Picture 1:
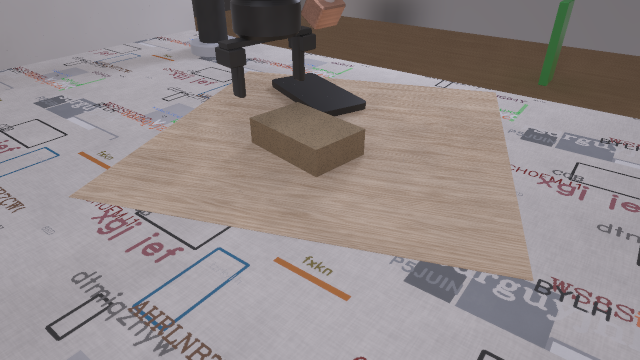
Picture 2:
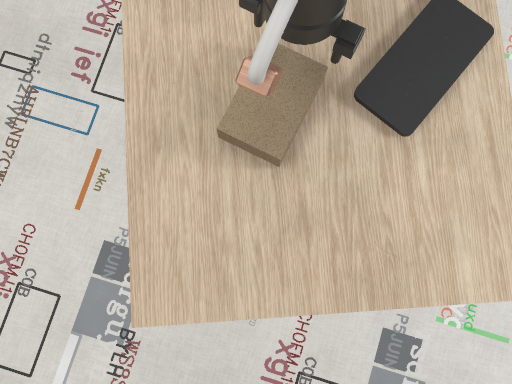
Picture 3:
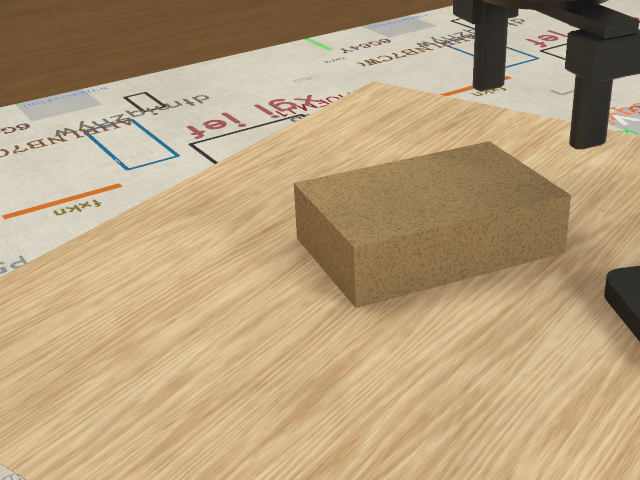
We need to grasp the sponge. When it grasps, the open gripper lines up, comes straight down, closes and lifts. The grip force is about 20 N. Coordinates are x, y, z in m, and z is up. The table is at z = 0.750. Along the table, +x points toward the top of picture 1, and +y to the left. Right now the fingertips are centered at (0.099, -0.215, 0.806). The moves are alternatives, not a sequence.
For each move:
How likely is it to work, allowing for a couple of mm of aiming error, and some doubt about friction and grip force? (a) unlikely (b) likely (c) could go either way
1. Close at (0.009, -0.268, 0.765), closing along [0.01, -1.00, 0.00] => a
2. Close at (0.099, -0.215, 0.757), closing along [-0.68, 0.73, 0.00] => c
